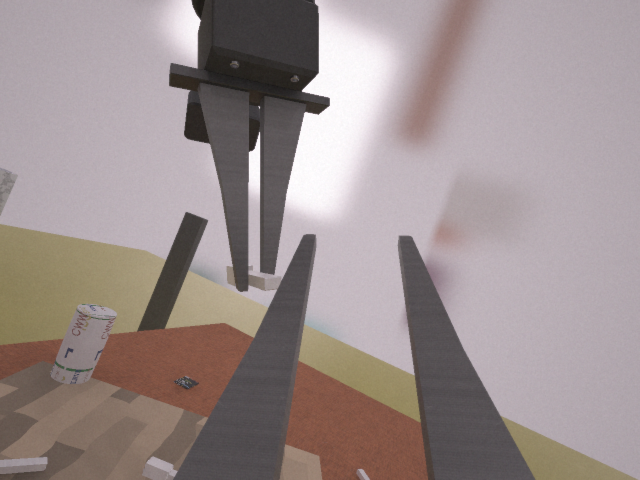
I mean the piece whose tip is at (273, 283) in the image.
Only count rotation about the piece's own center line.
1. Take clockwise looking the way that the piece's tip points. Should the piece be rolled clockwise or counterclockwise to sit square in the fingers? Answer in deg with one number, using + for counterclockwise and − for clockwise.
3
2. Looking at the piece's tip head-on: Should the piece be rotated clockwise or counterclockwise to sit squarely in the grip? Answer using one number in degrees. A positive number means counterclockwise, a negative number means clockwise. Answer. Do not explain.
-3
